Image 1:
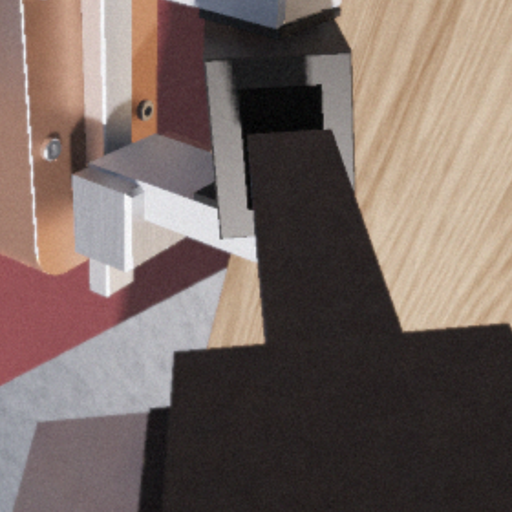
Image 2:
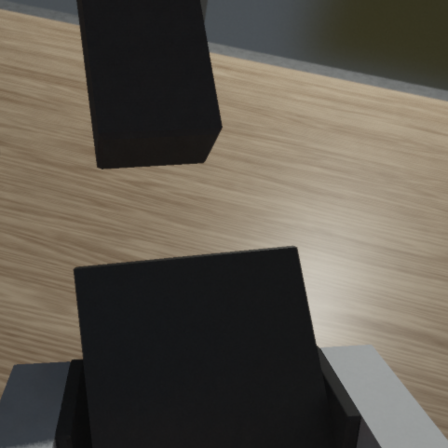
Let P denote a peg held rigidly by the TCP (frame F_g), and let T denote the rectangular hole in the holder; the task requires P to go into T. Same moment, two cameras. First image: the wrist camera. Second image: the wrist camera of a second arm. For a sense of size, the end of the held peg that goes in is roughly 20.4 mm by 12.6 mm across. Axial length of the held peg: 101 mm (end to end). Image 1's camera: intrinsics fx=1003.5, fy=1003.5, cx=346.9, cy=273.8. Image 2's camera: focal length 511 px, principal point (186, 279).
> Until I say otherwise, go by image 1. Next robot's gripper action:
It's lined up and straight, so slide it straight in.
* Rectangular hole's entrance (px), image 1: (283, 148)
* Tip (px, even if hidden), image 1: (292, 193)
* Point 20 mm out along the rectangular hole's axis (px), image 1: (292, 189)
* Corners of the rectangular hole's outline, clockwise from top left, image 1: (237, 89), (322, 84), (326, 204), (247, 210)
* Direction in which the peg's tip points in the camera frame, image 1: [-0.12, -0.43, 0.89]
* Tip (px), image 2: (157, 152)
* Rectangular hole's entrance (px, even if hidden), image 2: (175, 274)
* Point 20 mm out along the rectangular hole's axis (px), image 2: (159, 161)
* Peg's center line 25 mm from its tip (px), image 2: (138, 25)
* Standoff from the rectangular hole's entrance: 21.7 mm
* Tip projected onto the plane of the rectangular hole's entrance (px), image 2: (175, 274)
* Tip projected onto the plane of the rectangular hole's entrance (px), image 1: (283, 148)
